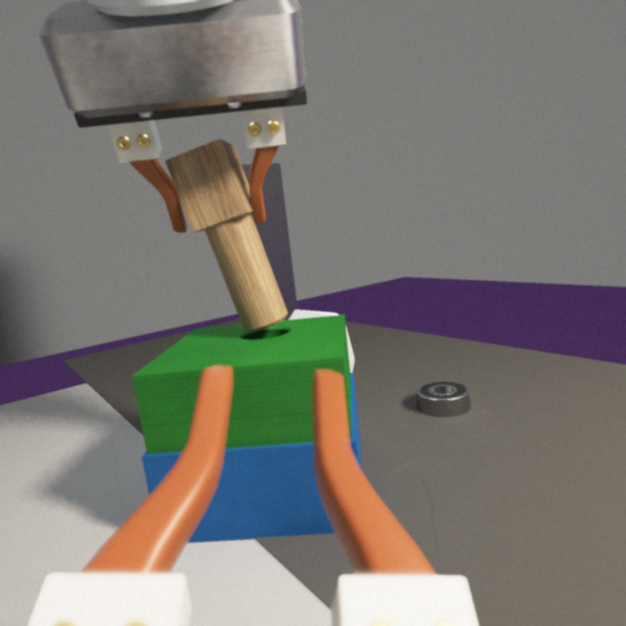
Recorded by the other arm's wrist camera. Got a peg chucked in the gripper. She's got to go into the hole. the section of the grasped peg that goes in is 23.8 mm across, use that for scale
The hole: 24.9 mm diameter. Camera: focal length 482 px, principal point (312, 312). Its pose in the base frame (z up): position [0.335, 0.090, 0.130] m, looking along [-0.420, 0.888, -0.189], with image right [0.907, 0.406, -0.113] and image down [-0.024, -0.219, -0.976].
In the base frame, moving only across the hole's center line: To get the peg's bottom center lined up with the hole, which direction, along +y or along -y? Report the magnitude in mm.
0 mm
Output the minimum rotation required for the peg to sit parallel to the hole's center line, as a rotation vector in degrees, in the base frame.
[-6, 11, 0]
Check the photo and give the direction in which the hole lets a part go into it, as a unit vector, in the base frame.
[0.00, 0.00, -1.00]
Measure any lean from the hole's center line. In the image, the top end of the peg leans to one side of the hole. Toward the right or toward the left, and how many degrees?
Toward the left, 13°
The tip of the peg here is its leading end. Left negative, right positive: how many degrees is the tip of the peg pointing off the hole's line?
13°
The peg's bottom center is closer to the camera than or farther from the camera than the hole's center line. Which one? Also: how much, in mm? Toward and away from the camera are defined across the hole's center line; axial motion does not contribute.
Hard to tell from this view: somewhere between 8 mm closer and 3 mm farther. A closer look or another angle would help.
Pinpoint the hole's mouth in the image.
(265, 332)
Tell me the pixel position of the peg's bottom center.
(267, 324)
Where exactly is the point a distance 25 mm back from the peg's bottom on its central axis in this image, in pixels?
(249, 278)
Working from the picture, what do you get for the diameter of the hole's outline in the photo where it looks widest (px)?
48
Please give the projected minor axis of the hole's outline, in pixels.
10
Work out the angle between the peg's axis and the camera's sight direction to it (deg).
79
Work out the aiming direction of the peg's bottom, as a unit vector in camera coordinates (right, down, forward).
[0.33, 0.92, 0.20]
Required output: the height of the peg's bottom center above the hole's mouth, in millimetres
5
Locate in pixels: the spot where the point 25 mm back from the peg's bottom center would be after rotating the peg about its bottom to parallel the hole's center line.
(260, 275)
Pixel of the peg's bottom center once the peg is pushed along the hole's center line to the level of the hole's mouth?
(268, 333)
